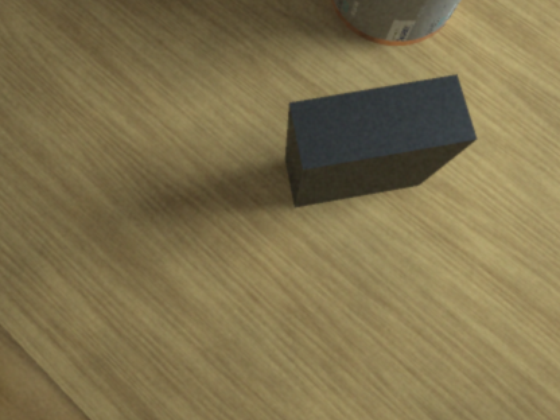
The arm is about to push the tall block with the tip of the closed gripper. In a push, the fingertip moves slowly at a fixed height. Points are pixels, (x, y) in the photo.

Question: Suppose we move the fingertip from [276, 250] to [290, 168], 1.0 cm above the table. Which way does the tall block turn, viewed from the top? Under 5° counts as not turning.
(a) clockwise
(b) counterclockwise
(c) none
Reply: a

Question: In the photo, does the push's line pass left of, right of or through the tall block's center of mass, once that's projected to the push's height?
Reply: Left of it

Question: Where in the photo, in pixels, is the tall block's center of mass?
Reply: [364, 150]

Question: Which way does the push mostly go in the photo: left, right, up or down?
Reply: up
